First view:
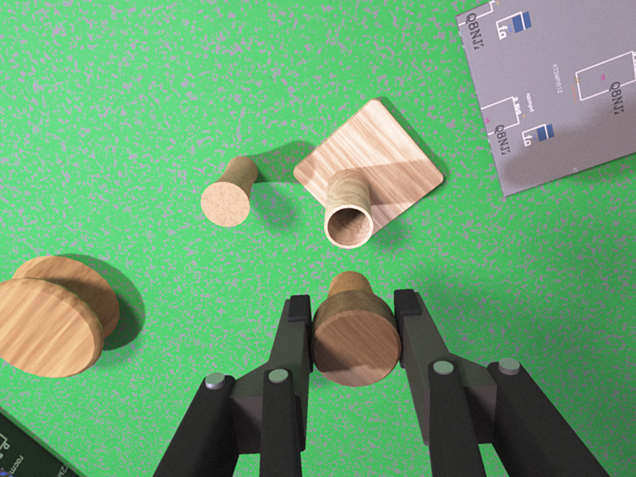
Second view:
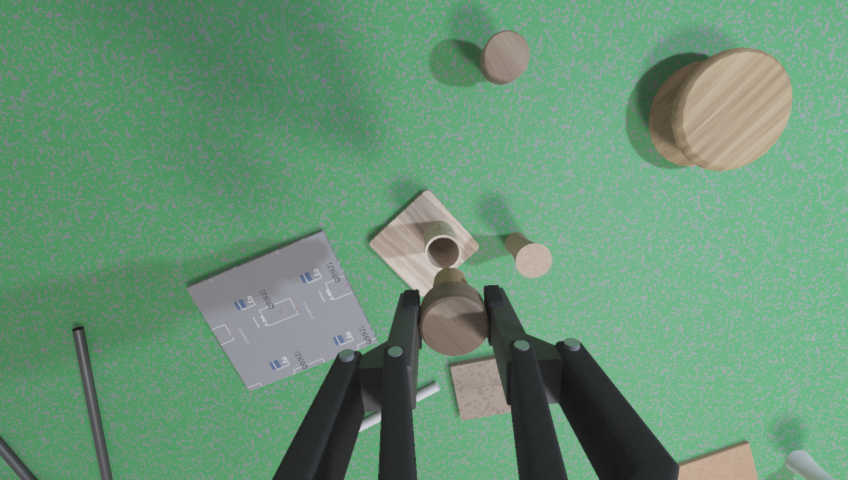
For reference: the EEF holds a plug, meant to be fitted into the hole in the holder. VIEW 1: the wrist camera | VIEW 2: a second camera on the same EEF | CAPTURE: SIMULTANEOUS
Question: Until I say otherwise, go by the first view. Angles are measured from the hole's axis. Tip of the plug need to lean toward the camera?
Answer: Yes

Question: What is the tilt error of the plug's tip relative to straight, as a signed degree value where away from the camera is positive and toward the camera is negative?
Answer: +7°
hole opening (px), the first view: [348, 227]
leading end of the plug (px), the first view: [349, 289]
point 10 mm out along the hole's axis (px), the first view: [348, 237]
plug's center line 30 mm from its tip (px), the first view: [354, 334]
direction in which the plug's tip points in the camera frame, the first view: [0.01, -0.36, 0.93]
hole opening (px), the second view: [443, 252]
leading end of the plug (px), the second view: [449, 281]
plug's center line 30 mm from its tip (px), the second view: [453, 315]
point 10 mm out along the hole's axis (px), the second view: [444, 257]
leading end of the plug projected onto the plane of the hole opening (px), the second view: [443, 252]
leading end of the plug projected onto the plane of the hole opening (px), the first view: [348, 227]

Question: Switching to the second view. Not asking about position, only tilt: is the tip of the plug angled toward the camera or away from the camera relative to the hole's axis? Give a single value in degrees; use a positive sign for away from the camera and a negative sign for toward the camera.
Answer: -6
